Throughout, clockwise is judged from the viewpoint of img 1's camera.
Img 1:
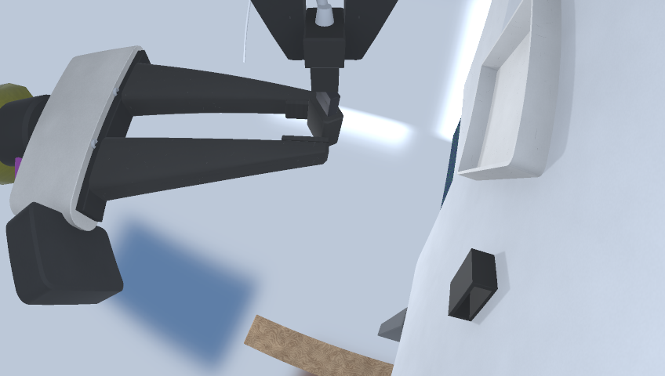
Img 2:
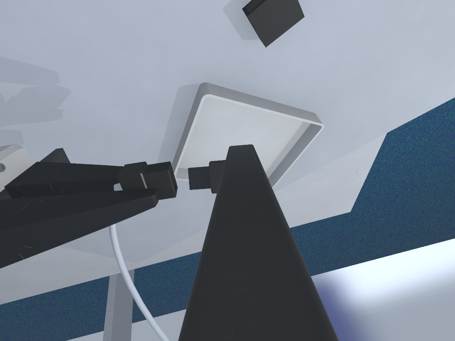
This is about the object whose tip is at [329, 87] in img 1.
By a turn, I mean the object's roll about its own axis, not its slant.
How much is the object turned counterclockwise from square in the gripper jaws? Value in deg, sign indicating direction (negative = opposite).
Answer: 27
